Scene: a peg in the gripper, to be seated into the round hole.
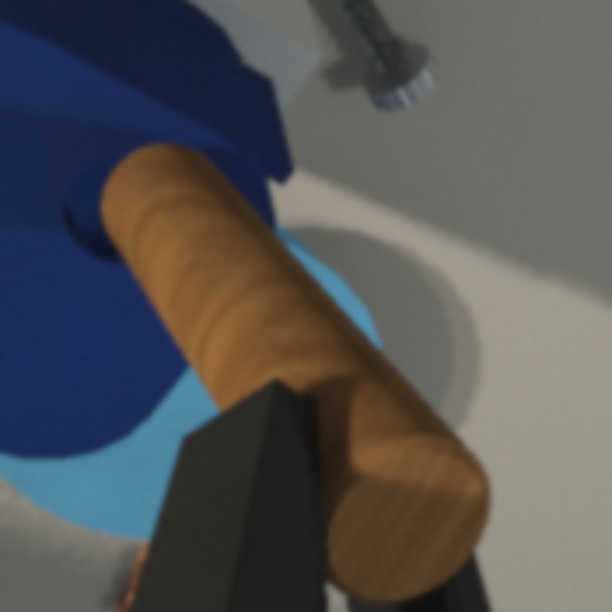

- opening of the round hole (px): (128, 212)
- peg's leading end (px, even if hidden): (162, 201)
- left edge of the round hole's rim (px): (64, 216)
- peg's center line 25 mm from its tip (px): (213, 268)
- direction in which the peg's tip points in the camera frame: [-0.38, -0.44, 0.81]
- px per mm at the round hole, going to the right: 7.2
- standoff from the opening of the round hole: 4.4 mm
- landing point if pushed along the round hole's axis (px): (160, 184)

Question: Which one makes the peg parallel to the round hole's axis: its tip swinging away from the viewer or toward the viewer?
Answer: toward

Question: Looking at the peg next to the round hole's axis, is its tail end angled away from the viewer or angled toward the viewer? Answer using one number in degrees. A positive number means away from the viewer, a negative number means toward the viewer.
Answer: -12

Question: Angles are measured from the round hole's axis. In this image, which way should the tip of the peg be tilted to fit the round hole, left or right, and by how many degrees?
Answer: Right, 12 degrees

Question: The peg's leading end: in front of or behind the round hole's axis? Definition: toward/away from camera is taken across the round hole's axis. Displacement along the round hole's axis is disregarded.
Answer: in front
